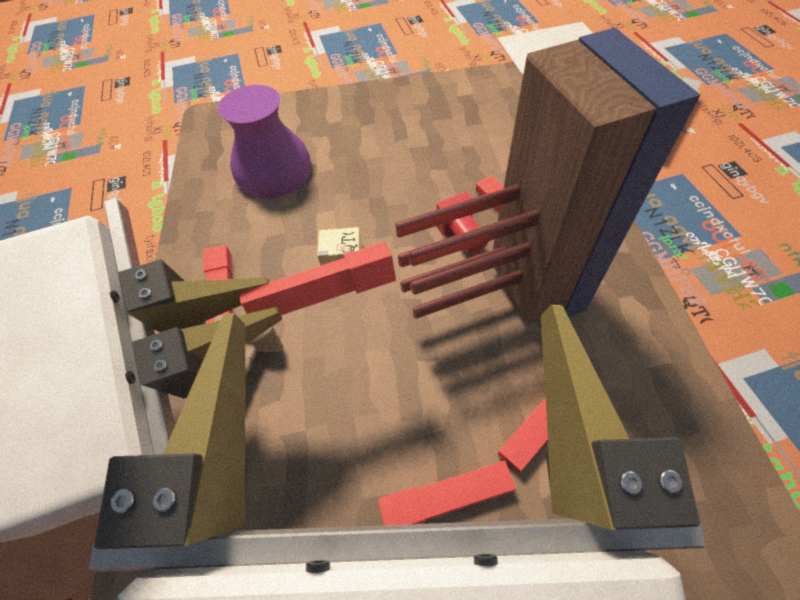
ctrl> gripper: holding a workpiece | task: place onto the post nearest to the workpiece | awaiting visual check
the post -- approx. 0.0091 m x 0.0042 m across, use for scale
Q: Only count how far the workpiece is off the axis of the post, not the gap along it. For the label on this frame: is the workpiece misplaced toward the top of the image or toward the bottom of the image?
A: Top
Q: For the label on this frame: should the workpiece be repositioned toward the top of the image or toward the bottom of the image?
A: Bottom
